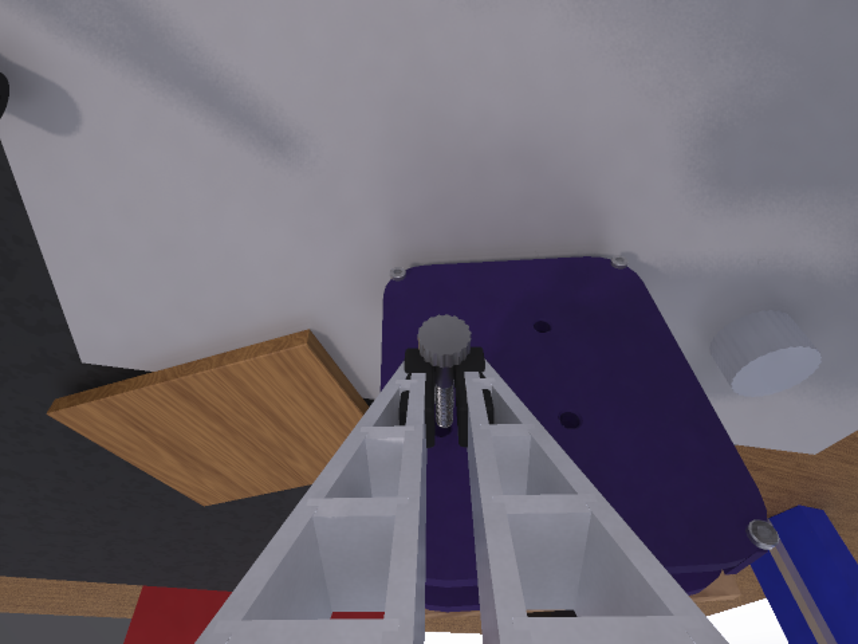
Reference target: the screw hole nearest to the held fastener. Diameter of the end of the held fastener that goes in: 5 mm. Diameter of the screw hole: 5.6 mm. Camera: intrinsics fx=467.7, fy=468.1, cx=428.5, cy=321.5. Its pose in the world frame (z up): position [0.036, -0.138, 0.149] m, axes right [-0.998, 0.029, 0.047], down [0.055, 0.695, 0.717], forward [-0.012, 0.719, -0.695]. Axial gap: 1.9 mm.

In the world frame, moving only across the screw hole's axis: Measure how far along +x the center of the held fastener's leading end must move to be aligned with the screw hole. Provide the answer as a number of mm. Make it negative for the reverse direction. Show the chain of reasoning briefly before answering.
Move right ≈ -1.0 mm, along [-1.00, 0.00, 0.05]
Move farther from the camera ≈ -0.8 mm, along [-0.05, 0.00, -1.00]
x: -1.0 × -1.0 + -0.8 × -0.05 = 1.0 mm
So: 1.0
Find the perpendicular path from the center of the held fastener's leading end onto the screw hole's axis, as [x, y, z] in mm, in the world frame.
[1.0, 0.0, 0.7]
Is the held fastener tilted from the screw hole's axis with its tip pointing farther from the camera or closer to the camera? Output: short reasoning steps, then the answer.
If it were straight, the held fastener would be seen about 32° from end-on
It's seen about 30° from end-on
Its rear end leans 32 - 30 = 2° closer to the camera, so its tip points farther from the camera
So: Farther
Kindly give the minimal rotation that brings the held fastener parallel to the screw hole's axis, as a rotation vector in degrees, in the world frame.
[2, 0, 0]
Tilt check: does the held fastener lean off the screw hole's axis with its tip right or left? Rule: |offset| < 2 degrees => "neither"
neither
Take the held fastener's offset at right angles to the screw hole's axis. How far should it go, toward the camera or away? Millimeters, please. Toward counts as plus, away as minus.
+0.8 mm
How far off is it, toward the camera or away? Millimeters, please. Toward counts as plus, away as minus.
-0.8 mm
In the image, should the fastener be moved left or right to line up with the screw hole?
Left
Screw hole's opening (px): (441,426)
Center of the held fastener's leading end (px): (444,420)
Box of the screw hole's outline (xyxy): [431, 417, 451, 435]
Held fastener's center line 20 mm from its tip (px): (444,379)
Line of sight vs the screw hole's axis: 31 degrees
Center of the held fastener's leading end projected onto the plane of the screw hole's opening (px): (444,423)
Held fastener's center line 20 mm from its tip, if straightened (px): (444,377)
